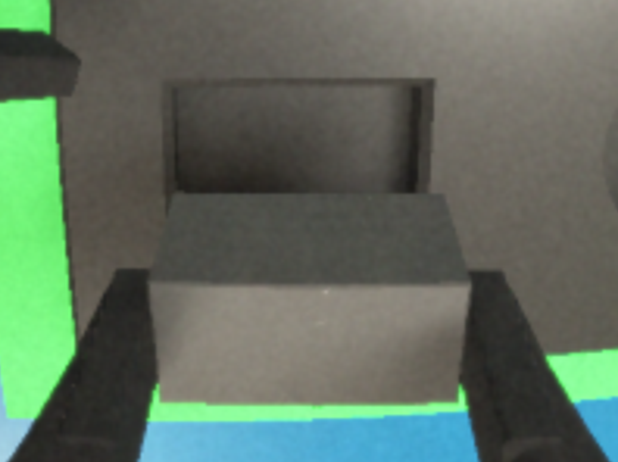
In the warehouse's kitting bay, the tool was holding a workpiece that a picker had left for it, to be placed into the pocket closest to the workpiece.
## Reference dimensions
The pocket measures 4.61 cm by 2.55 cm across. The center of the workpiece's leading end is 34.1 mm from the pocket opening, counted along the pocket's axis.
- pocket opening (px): (298, 155)

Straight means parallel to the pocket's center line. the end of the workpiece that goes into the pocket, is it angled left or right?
right

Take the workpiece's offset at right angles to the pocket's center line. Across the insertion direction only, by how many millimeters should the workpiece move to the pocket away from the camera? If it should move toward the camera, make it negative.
-3.3 mm

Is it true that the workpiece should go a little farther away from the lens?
No
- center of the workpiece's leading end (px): (308, 249)
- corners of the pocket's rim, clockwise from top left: (171, 90), (424, 87), (417, 216), (176, 221)

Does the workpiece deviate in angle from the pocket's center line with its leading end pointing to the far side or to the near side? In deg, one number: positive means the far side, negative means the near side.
-4

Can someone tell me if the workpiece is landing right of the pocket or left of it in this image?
It's landing left of it.

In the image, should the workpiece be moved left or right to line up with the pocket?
Right
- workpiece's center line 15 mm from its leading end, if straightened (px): (317, 295)
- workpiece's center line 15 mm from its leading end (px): (309, 303)
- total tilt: 6 degrees
